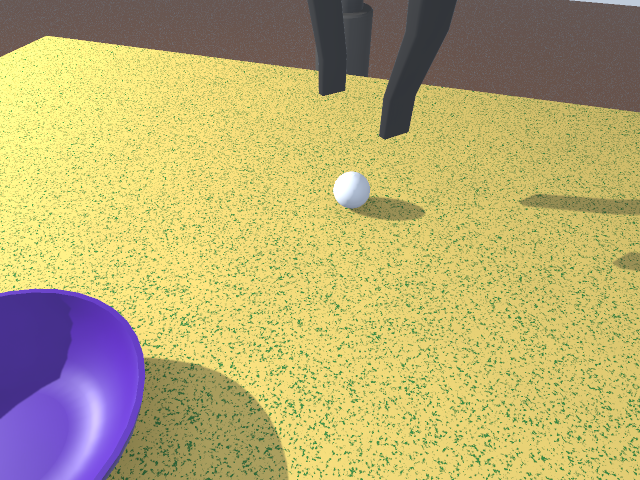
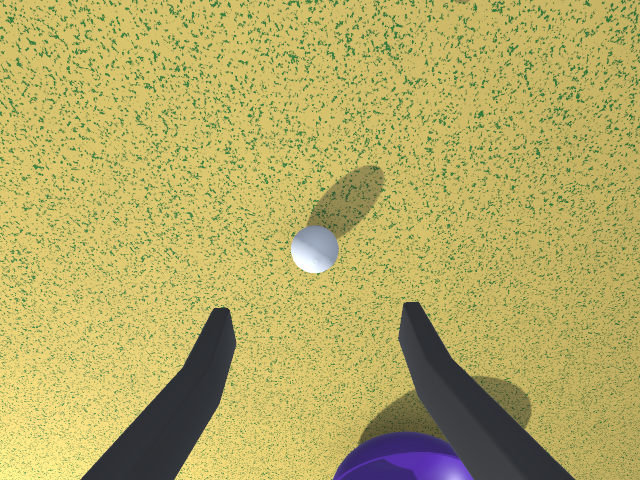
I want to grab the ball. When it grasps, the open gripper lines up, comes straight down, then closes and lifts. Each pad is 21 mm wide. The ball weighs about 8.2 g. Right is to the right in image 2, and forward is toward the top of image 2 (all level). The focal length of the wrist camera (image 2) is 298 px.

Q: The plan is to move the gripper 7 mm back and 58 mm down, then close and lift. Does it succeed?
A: No.

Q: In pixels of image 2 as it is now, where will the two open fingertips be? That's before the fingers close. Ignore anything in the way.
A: (256, 265) and (373, 261)

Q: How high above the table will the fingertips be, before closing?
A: 25 mm

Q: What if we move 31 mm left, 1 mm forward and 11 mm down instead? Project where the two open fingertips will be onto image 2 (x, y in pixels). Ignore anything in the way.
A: (169, 308) and (326, 303)

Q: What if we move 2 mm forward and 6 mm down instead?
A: (235, 312) and (397, 307)
